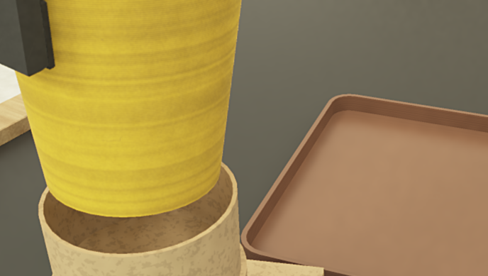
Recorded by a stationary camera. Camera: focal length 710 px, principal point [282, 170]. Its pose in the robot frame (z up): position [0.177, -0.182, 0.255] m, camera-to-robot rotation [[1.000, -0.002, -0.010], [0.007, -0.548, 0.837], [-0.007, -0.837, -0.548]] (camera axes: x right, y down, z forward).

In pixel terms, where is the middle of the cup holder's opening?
[139, 193]
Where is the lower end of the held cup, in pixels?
[135, 170]
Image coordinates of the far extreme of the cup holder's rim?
[132, 146]
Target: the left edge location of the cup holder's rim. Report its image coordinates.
[43, 207]
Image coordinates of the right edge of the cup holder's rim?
[231, 180]
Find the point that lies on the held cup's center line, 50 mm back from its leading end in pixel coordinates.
[124, 17]
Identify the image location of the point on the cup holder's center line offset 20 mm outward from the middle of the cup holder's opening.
[132, 140]
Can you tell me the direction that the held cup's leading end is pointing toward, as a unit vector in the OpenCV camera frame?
[-0.04, 0.87, 0.49]
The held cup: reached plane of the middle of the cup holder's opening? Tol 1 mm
No
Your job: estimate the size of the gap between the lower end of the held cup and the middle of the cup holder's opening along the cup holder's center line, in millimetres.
6.9 mm
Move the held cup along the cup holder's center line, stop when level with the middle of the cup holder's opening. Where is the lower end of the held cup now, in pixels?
[137, 188]
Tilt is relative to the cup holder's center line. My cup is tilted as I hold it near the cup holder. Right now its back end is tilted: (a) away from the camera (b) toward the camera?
a
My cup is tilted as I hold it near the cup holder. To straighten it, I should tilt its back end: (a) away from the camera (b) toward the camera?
b
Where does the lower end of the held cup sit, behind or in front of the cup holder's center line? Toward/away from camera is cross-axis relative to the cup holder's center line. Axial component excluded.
Behind
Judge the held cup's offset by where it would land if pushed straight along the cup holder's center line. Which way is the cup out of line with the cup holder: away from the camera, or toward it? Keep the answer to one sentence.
It is out of line away from the camera.
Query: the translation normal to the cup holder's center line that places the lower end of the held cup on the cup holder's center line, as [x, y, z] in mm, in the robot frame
[1.2, -3.0, 0.0]
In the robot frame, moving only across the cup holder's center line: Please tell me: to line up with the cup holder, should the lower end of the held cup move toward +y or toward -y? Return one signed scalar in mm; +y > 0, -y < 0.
-3.0
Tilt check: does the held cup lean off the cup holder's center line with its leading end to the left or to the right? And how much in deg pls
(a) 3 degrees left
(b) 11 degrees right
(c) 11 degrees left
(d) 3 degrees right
a
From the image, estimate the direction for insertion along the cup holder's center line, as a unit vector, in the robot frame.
[0.00, 0.00, -1.00]
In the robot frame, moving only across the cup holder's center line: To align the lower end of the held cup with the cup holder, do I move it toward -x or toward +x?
+x
